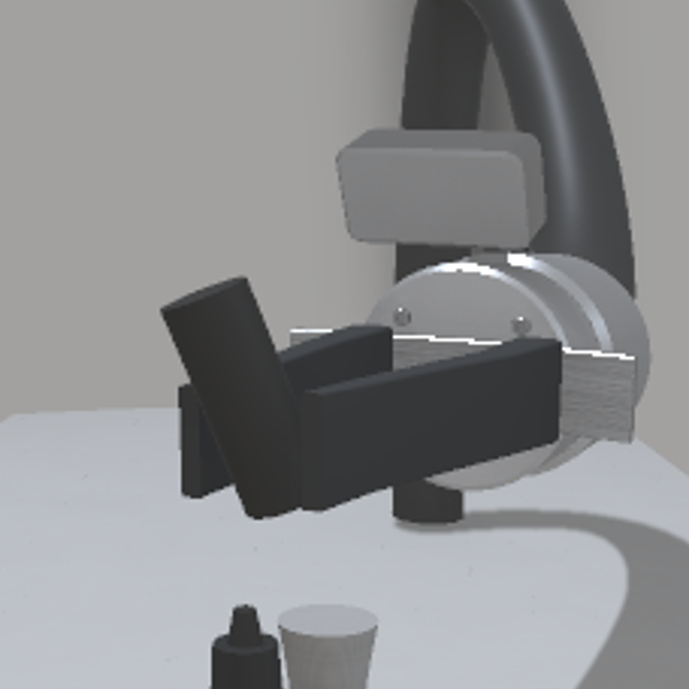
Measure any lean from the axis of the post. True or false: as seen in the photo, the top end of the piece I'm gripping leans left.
True
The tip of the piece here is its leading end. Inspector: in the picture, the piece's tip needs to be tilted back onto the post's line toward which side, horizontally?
Left
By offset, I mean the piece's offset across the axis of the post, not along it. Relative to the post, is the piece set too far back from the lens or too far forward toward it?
Too far back from the lens, 21.7 mm.
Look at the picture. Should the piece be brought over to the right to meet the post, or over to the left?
left
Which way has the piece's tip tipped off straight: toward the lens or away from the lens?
Away from the lens, by 4.2°.
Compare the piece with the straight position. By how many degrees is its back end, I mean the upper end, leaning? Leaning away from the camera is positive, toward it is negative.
-4.2°
